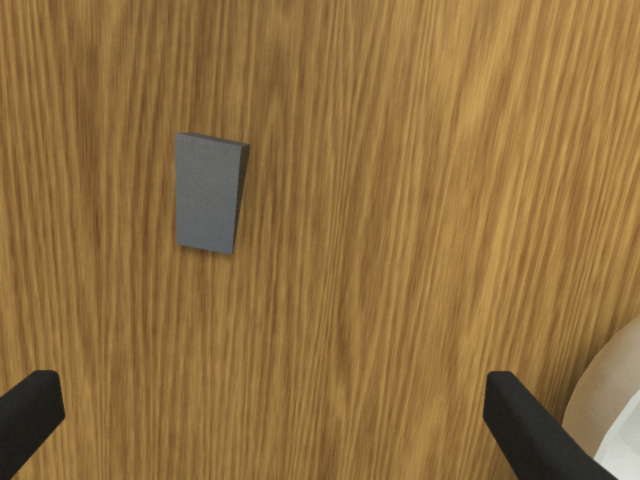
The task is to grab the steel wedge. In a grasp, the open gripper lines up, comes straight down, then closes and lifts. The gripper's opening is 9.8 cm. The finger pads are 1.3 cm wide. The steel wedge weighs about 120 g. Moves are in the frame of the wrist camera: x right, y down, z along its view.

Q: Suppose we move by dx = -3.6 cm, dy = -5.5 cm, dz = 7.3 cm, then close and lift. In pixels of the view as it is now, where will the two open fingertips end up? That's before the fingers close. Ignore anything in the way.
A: (76, 191) and (324, 192)

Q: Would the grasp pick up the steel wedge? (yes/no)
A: yes

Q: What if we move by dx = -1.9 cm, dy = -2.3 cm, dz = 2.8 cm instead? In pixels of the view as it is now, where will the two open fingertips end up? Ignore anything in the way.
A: (53, 284) and (386, 285)

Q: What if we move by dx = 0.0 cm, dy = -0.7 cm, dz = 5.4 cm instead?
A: (151, 321) and (428, 322)
